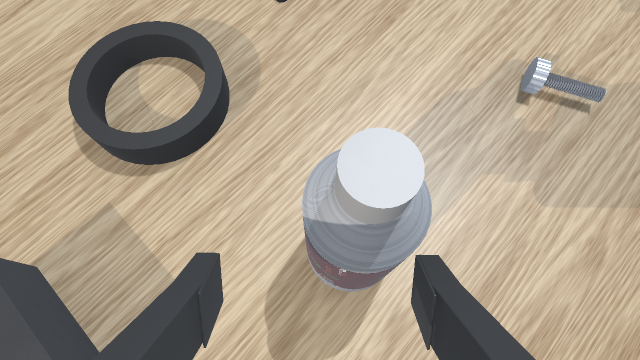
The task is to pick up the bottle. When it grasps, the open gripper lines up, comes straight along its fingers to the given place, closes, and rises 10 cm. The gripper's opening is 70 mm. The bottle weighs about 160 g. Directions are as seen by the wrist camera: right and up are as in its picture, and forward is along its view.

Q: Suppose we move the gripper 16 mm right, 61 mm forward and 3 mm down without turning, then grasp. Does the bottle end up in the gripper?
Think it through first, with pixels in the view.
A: Open fingertips: (281, 254) and (416, 256)
Their height above the table: 38 mm
Way in: clear.
The fingers overlap it by 34 mm from their tips.
Width at the pads: 52 mm
Once gripped, the pads press on it about 10° from head-on.
Weight: about 160 g
Center of mass: (358, 225)
The pads can hold that.
Answer: Yes.
